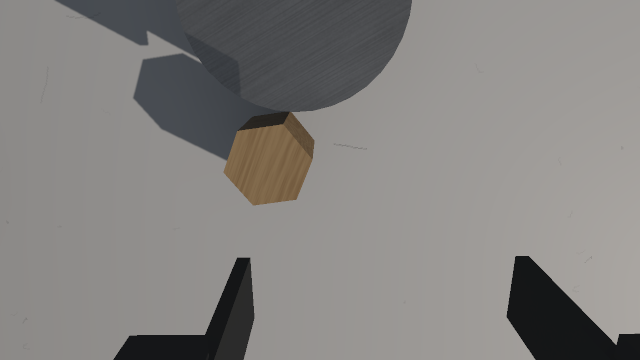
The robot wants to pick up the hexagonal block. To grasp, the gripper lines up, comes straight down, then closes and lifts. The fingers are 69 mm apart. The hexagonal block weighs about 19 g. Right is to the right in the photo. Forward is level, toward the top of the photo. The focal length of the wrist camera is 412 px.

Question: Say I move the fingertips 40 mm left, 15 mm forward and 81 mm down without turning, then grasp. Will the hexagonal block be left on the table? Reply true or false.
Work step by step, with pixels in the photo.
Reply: Open fingertips: [192, 157] and [346, 156]
Their height above the table: 16 mm
Way in: clear.
The fingers overlap it by 20 mm from their tips.
Width at the pads: 35 mm
Once gripped, the pads press on it head-on.
Weight: about 19 g
Center of mass: [273, 155], 1 mm horizontally from the middle of where it's gripped
The pads can hold that.
Answer: false

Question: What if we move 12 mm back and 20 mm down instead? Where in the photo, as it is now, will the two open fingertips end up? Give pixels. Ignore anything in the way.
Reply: [264, 285] and [478, 284]

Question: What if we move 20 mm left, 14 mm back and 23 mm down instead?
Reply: [206, 286] and [413, 285]

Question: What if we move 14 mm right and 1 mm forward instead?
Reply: [306, 285] and [563, 284]
